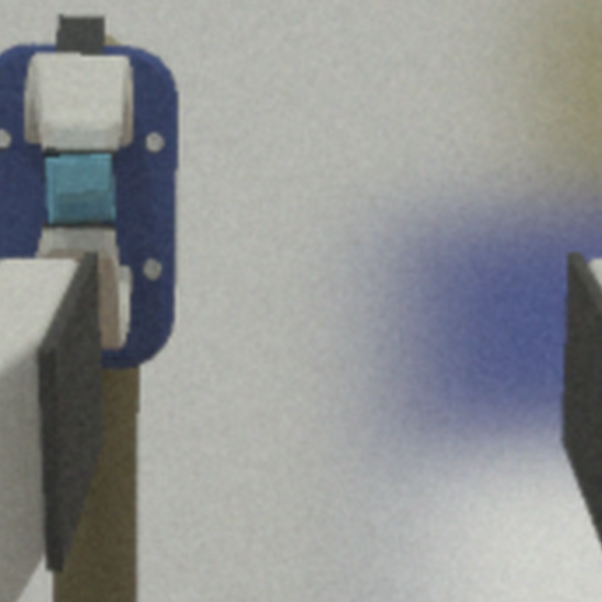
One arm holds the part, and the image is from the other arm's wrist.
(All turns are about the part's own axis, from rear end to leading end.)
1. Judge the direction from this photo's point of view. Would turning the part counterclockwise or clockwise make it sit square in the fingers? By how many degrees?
4 degrees clockwise
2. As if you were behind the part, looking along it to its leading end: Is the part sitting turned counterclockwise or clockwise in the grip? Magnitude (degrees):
4 degrees clockwise
